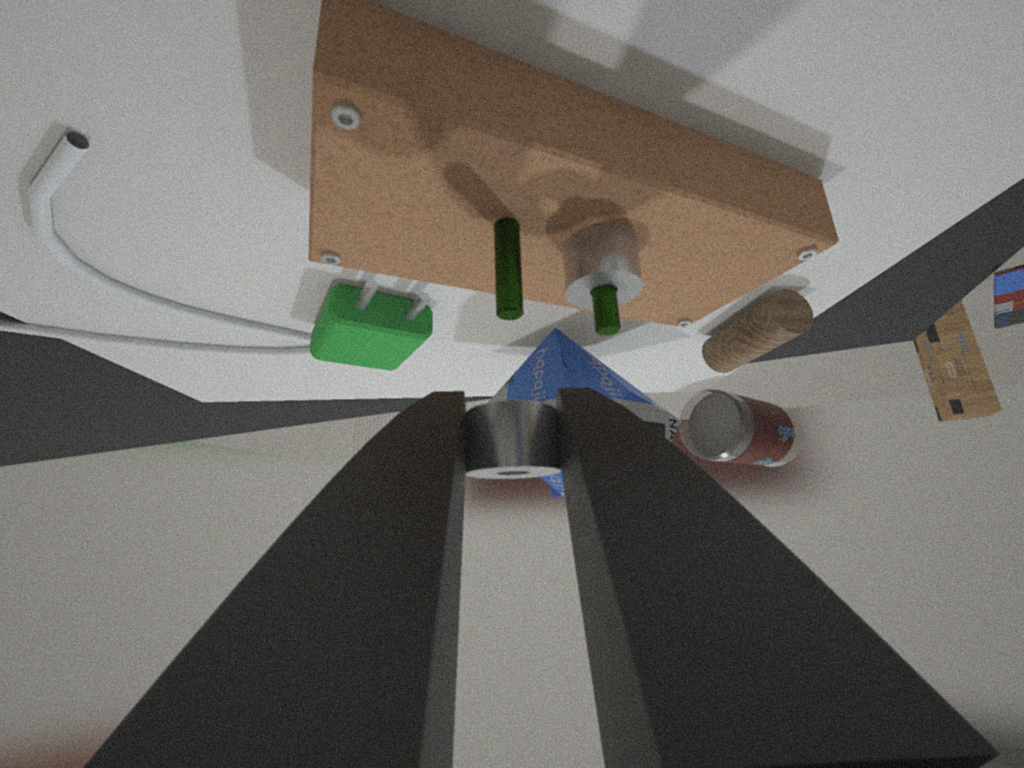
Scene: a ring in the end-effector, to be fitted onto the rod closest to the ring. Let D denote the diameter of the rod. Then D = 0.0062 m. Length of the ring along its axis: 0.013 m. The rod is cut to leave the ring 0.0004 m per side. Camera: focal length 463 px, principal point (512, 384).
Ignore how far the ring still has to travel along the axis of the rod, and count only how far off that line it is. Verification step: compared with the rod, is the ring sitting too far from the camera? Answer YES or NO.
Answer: YES
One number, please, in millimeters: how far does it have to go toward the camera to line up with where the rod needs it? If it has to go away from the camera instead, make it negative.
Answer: +1.9 mm
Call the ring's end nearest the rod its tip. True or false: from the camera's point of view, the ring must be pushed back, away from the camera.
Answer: False
